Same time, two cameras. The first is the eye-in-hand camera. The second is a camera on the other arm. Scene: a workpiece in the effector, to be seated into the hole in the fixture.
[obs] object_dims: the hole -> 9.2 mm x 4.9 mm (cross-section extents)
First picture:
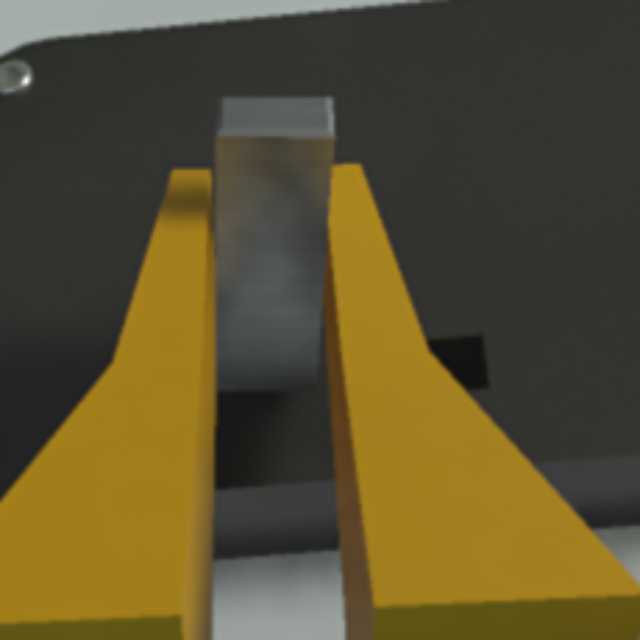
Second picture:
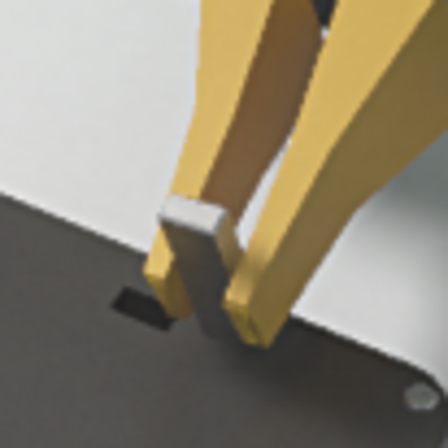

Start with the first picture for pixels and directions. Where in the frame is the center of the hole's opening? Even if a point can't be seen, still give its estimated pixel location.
(431, 365)
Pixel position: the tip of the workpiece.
(265, 373)
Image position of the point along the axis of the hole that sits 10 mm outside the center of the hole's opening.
(426, 312)
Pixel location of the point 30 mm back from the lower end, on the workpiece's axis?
(275, 116)
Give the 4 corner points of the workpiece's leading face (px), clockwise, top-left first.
(220, 357), (308, 357), (310, 389), (220, 389)
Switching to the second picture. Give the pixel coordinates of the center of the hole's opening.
(146, 308)
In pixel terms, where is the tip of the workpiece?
(238, 334)
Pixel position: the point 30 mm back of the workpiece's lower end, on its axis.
(192, 213)
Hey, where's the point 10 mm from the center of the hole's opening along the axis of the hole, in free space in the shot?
(147, 262)
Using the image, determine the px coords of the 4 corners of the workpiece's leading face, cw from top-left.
(219, 317), (267, 333), (257, 352), (209, 336)
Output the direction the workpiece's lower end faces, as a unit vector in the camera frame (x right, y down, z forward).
[0.28, 0.60, 0.75]
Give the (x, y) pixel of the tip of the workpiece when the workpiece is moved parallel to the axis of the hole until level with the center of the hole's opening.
(237, 344)
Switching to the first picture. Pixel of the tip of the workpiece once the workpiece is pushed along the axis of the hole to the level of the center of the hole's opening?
(268, 384)
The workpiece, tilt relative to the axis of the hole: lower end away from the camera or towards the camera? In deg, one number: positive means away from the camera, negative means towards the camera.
-11
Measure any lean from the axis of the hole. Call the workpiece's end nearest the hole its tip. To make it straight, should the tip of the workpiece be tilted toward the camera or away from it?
The tip should be tilted 11° away from the camera.
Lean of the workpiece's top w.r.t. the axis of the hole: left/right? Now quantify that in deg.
right, 10°
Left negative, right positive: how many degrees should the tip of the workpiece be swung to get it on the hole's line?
10°
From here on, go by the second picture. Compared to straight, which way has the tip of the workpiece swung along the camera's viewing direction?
Away from the camera
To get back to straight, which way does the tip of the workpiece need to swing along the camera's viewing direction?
Toward the camera
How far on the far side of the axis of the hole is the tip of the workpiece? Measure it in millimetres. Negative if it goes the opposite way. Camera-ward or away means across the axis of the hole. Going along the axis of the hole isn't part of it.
-6
